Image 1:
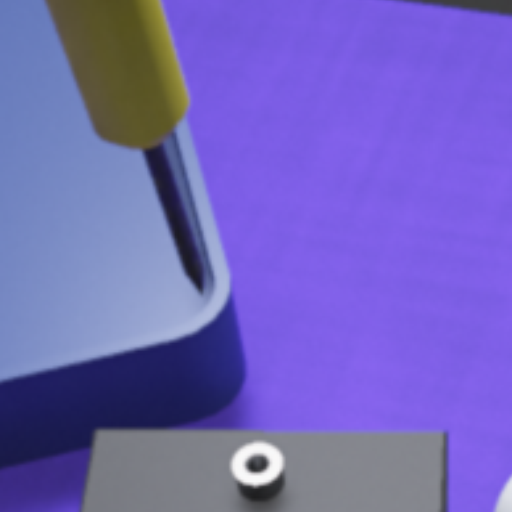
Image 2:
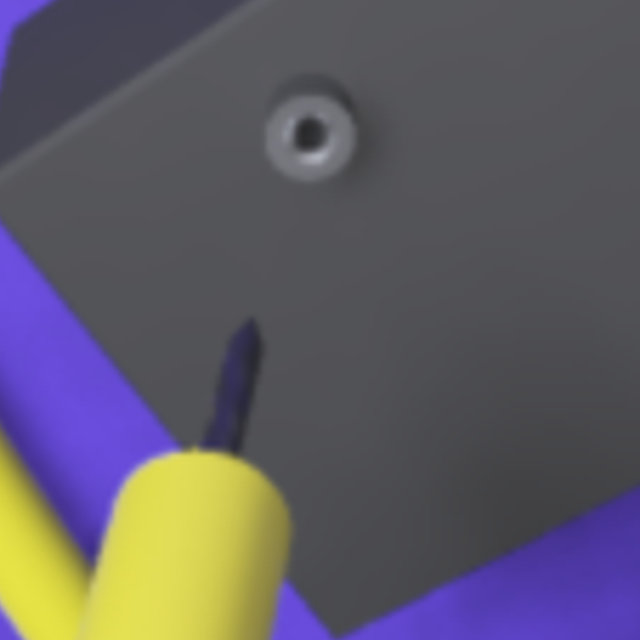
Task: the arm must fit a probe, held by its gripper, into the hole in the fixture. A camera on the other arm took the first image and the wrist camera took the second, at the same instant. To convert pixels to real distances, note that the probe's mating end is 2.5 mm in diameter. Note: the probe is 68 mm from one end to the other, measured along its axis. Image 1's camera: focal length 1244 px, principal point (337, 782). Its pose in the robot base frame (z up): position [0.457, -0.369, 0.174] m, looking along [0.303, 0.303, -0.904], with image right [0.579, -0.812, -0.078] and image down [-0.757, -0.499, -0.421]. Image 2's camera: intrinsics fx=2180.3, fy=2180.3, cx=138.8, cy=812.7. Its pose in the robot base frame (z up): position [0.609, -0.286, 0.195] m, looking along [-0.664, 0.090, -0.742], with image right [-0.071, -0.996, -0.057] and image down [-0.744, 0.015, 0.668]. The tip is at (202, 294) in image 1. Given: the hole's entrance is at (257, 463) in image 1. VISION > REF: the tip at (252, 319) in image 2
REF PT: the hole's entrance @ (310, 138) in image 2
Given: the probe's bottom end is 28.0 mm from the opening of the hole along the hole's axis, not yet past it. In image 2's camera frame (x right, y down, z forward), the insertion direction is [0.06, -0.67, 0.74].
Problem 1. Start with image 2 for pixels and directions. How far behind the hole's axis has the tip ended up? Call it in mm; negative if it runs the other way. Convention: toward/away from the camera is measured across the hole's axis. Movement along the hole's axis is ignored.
-0.3

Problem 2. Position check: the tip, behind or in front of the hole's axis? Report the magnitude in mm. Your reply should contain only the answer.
0.3 mm in front

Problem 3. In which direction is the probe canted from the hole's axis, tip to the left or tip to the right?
Right

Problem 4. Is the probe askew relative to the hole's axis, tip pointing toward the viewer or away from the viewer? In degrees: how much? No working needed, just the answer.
1° toward
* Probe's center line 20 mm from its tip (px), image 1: (151, 143)
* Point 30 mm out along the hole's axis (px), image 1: (222, 296)
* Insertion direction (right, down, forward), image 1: [0.08, 0.42, 0.90]
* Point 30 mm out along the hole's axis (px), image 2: (310, 338)
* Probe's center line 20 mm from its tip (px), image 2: (210, 491)
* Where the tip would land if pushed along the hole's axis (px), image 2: (259, 135)
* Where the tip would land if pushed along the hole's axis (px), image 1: (237, 450)

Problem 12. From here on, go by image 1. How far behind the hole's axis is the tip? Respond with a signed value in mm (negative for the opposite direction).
3.1
